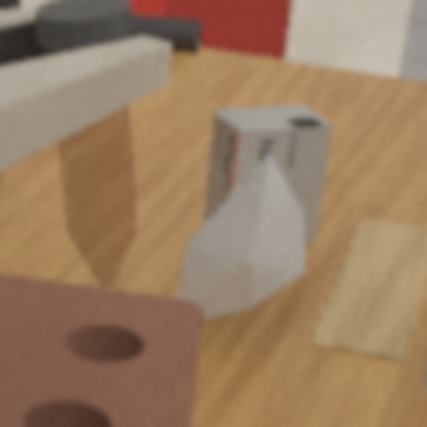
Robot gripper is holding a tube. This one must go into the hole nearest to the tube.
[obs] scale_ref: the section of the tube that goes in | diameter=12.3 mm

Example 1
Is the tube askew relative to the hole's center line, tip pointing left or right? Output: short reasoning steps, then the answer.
Tip at [107, 282]
30 mm back along its center line: [93, 122]
If it were straight, that would be at [116, 120]
The difference has a component of 23.1 px left
At about 5.99 px/mm, that's 23.1 / 5.99 = 3.9 mm
Its upper end leans asin(3.9 / 30) = 7° that way, so its tip points right
So: Right
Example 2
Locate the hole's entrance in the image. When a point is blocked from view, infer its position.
[104, 343]
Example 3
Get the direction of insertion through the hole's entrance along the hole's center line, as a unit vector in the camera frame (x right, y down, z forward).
[-0.05, 0.86, 0.51]
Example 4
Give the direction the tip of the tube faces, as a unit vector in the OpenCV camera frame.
[0.08, 0.83, 0.54]
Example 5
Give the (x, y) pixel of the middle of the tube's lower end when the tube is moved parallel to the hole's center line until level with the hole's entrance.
[103, 340]
